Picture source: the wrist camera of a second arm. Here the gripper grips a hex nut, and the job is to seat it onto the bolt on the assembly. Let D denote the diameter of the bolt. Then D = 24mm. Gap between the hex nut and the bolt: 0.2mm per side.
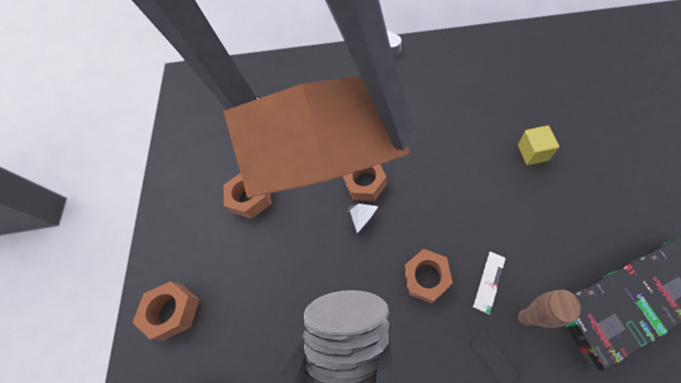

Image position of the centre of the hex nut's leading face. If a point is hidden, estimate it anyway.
(333, 171)

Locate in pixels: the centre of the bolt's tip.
(346, 307)

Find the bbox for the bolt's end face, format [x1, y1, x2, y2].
[306, 290, 385, 328]

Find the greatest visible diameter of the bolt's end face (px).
79 px

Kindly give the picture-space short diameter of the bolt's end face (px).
37 px

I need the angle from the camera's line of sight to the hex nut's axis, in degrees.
86°

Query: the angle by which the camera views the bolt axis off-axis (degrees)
64°

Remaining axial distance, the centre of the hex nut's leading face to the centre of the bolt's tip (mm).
38.5 mm

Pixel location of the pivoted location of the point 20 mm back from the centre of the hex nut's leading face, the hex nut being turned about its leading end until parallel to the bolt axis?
(334, 95)

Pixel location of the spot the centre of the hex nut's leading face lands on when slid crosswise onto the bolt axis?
(347, 169)

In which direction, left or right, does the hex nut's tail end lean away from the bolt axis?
left

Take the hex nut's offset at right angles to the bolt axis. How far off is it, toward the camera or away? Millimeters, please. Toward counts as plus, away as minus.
+4.0 mm

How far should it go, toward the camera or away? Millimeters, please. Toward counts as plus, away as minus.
-4.0 mm

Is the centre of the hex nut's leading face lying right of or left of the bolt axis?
left

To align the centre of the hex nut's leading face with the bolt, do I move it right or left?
right
